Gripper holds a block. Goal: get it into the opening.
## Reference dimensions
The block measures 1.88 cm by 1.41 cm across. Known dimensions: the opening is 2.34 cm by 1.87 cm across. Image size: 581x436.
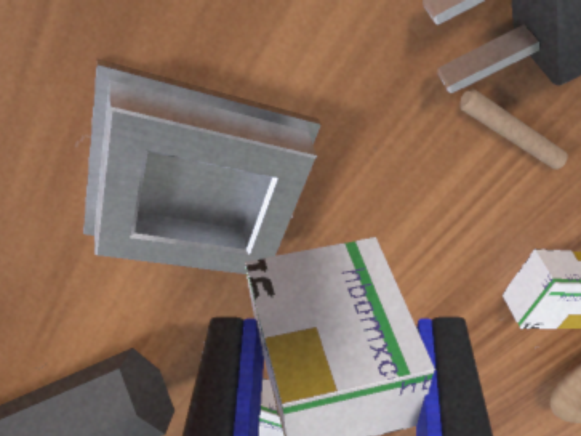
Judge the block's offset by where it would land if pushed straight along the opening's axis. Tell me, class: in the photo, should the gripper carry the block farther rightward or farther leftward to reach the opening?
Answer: It should carry it farther leftward.
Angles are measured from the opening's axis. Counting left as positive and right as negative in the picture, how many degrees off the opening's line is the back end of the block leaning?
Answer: -2°
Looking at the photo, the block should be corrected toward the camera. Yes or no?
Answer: No
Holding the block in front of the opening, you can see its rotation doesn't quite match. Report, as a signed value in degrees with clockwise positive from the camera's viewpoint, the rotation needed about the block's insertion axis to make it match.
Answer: +23 degrees
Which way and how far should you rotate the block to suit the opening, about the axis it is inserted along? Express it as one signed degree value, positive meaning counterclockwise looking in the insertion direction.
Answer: -23°
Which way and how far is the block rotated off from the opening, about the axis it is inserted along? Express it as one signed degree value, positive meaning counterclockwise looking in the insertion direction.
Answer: +23°
